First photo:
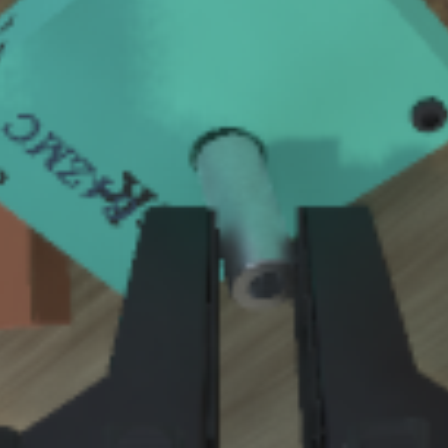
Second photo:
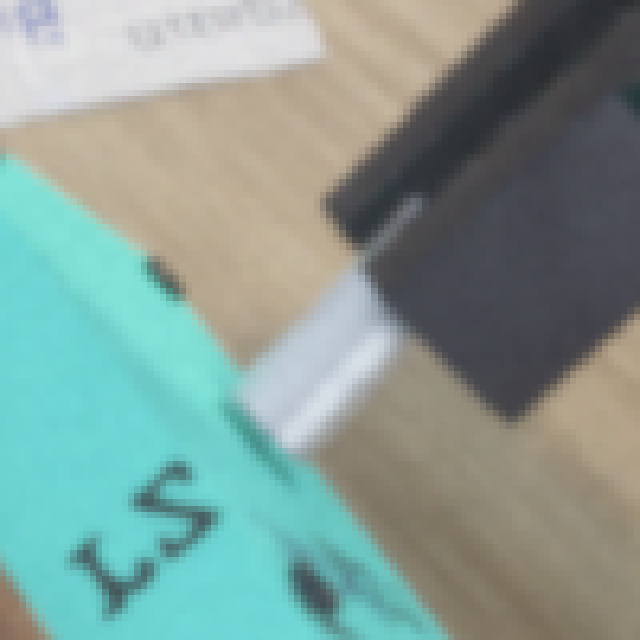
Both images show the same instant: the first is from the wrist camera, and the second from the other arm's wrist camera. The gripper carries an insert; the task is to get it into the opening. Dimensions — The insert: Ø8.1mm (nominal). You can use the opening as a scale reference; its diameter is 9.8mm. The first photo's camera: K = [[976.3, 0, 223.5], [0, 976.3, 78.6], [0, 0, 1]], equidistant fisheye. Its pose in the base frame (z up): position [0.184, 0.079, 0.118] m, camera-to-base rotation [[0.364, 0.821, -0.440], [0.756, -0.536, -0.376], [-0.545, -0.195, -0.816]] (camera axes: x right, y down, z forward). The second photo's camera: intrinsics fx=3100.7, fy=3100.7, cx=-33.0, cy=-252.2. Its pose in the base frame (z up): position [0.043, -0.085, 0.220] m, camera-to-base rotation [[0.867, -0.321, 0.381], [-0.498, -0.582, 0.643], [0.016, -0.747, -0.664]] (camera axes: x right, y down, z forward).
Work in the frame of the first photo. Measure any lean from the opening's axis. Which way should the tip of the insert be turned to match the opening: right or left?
Right
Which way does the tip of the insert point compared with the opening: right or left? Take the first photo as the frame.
Left
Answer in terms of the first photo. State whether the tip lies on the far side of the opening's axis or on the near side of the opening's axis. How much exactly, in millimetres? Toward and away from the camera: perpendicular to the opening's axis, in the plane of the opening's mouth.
1 mm to the near side
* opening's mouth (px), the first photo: [228, 158]
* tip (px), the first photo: [228, 160]
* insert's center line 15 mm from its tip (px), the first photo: [253, 244]
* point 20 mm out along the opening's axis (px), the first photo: [228, 273]
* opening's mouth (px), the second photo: [259, 446]
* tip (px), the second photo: [265, 430]
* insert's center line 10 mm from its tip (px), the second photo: [352, 339]
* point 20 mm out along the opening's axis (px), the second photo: [445, 275]
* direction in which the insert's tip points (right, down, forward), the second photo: [-0.71, 0.70, -0.13]
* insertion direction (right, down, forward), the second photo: [-0.73, 0.68, 0.06]
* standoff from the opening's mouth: 1 mm
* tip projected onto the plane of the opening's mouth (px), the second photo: [253, 441]
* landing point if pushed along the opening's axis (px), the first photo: [228, 154]
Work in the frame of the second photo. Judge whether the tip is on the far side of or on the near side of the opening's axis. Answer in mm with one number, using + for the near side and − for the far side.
0
